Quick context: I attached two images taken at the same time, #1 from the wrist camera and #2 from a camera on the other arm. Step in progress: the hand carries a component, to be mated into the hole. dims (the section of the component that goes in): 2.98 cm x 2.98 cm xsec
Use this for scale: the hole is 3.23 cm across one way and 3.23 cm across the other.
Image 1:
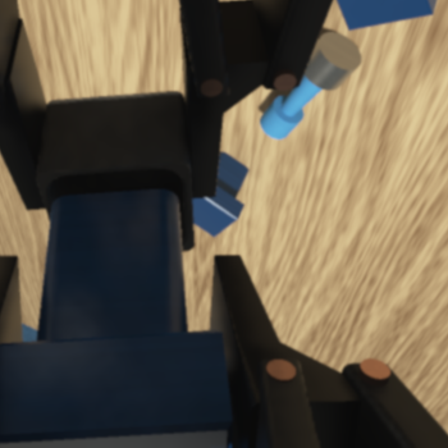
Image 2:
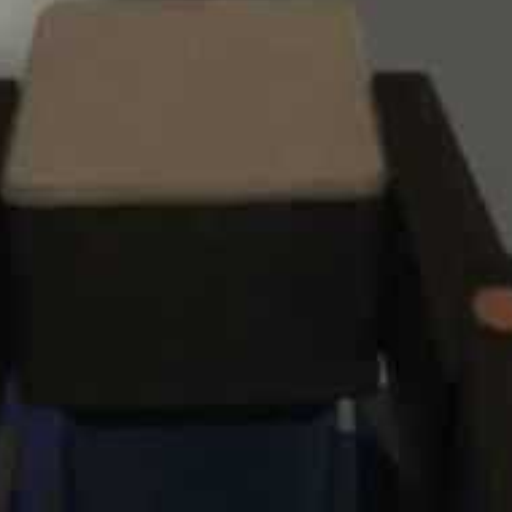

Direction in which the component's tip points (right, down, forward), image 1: [-0.03, -0.69, 0.72]
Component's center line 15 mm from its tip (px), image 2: (200, 424)
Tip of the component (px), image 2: (199, 321)
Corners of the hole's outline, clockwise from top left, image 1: (44, 178), (181, 169), (186, 247), (68, 255)
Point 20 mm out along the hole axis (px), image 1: (119, 286)
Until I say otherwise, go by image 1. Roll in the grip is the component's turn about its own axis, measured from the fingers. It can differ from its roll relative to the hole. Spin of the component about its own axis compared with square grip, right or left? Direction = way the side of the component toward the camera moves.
Left
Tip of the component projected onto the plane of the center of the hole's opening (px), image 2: (198, 284)
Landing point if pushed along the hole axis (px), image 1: (120, 213)
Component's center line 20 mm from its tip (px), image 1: (119, 305)
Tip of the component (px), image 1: (119, 230)
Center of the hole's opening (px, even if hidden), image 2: (199, 280)
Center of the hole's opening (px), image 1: (120, 215)
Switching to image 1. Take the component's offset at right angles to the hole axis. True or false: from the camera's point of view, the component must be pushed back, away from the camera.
True
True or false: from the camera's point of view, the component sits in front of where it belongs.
True
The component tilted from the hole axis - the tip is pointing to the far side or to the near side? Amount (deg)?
0.1° to the far side
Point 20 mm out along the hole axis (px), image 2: (201, 418)
